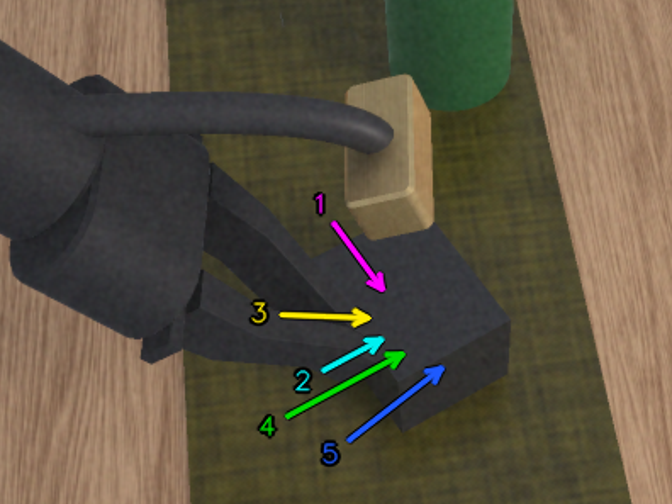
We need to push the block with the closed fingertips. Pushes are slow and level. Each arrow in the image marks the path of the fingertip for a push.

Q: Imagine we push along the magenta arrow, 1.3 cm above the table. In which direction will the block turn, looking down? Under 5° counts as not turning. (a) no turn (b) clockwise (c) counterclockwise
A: a
